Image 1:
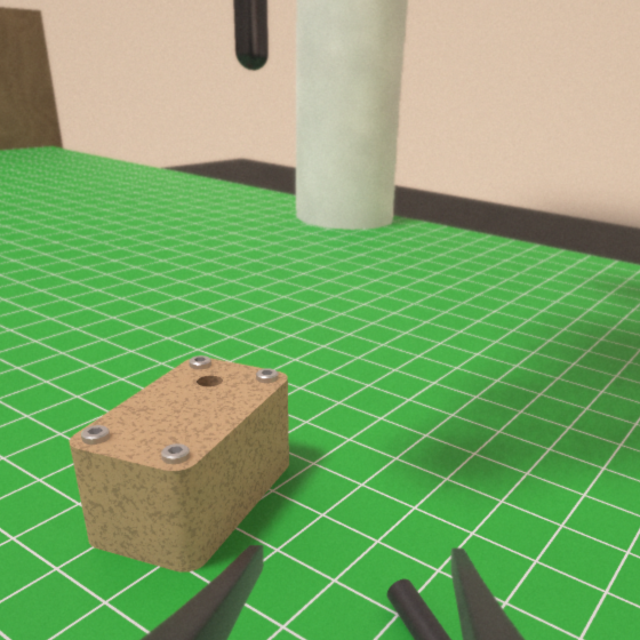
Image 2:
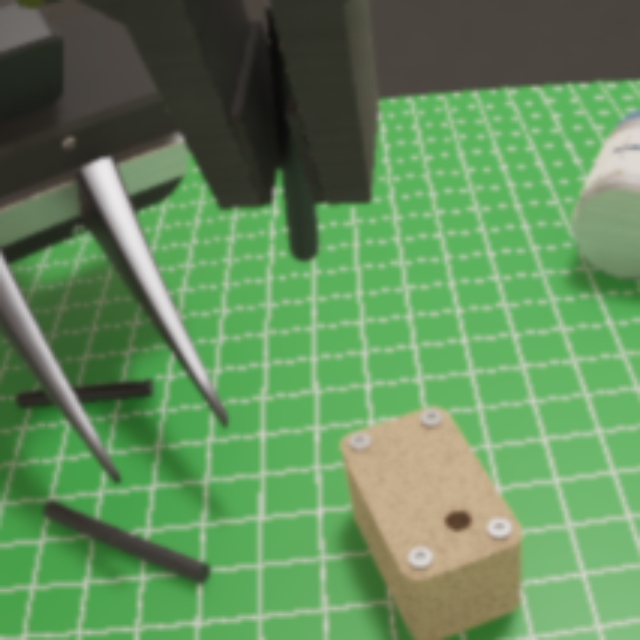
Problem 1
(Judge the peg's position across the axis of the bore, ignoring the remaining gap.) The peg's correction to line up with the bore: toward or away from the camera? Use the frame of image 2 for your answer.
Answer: Toward
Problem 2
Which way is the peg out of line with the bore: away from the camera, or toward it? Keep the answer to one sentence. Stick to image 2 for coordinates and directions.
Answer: It is out of line away from the camera.
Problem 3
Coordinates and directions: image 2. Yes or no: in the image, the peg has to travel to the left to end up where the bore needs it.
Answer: No
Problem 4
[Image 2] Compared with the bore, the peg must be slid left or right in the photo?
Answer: Right
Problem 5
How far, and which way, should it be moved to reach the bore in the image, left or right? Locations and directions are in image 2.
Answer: 26.8 mm right
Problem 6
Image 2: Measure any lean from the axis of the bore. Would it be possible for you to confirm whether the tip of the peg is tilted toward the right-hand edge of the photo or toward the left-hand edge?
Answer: It is tilted toward the left-hand edge.
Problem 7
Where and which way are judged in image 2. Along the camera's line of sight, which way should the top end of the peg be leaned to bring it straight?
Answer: Away from the camera
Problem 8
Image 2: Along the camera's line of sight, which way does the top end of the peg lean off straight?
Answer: Toward the camera
